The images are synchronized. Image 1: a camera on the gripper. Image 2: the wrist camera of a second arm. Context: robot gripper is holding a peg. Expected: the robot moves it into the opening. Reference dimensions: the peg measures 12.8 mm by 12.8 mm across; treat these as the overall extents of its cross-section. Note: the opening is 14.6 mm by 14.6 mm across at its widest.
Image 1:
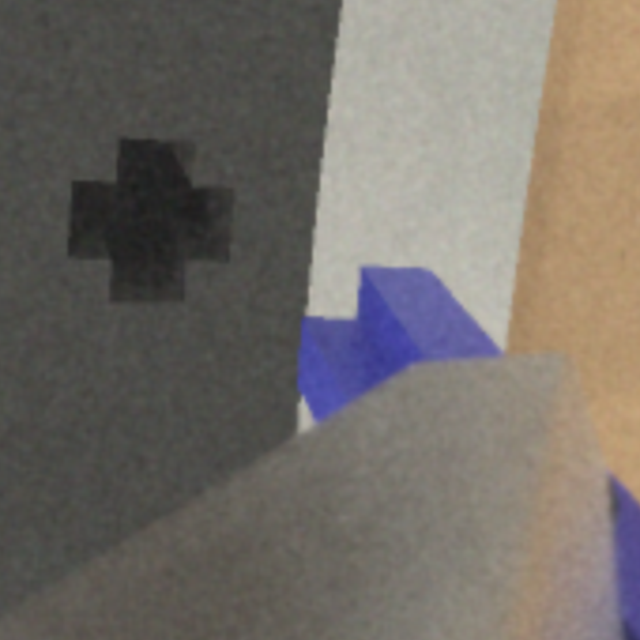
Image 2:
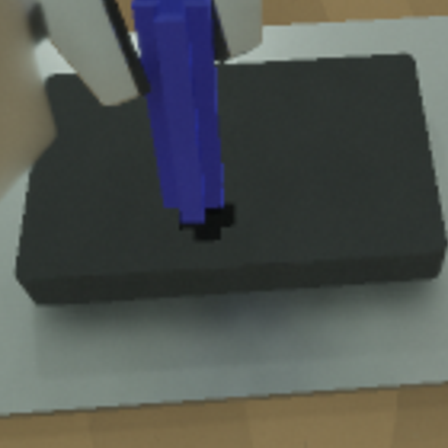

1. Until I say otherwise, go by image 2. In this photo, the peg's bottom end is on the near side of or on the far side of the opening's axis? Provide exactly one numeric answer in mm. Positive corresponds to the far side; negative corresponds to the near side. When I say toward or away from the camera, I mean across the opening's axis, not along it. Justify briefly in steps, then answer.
Image 2: tip at (194, 200), opening at (207, 216)
Image 1: tip at (385, 350), opening at (151, 222)
Let g be the gap along the axis, d the offset away from image 2's camera, and s the offset to the right in image 2
s ≈ -2.0 mm
In image 2 it looks 4.1 mm out along the axis: 0.51 g + 0.86 d + 0.01 s = 4.1
In image 1 it looks 11.0 mm across the axis (right is positive): -0.96 d + 0.28 s = 11.0
Solving: g = 28.4 mm, d = -12.0 mm
Answer: -12.0
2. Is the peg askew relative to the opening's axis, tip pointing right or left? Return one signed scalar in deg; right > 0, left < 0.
-5
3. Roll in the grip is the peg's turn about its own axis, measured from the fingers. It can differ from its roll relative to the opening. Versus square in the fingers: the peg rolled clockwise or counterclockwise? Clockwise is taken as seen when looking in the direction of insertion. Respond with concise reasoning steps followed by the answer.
Across its tip, its midline runs from (168, 201) to (219, 200)
Square in the fingers, that would run from (170, 209) to (217, 192)
So it's rolled about 24° clockwise
Answer: Clockwise
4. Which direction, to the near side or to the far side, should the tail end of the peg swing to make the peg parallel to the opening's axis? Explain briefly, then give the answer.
Tip at (194, 200)
50 mm back along its center line: (174, 28)
If it were straight, that would be at (154, 51)
The difference has a component of 19.9 px to the far side
At about 4.32 px/mm, that's 19.9 / 4.32 = 4.6 mm
Its tail end leans asin(4.6 / 50) = 5° that way, so its tip points to the near side
Answer: Near side
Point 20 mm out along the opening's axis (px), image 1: (195, 313)
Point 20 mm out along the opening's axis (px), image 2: (197, 175)
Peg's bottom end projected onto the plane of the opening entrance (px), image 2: (209, 258)
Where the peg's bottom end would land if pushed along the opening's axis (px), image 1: (285, 219)
